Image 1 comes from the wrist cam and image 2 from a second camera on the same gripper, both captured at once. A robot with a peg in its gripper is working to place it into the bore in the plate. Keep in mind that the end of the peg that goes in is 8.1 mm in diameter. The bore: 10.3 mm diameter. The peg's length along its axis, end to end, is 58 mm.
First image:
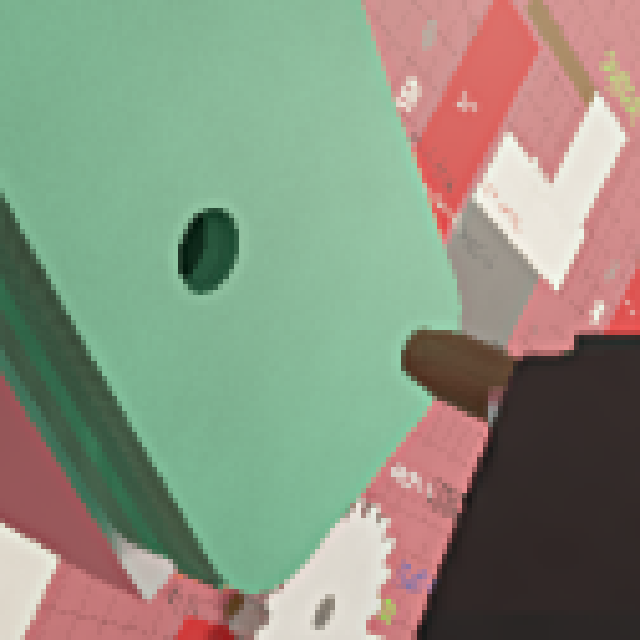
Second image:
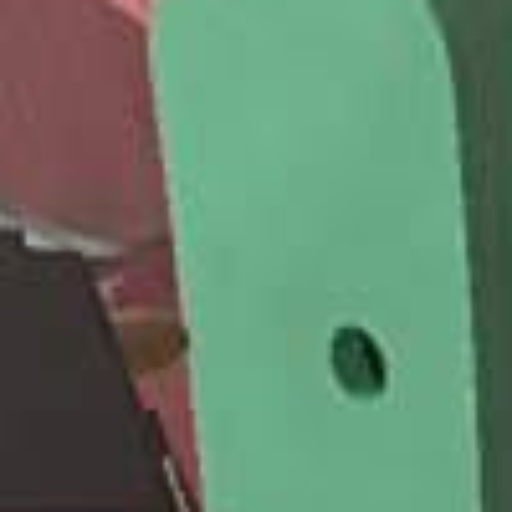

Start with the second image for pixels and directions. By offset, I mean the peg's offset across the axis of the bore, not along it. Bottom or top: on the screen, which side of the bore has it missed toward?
top
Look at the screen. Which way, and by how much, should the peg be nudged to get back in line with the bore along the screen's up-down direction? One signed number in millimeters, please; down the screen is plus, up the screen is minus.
+10.2 mm
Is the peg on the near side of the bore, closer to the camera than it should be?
Yes
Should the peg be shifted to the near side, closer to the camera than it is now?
No
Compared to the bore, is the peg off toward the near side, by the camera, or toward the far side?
Toward the near side, 2.0 mm.
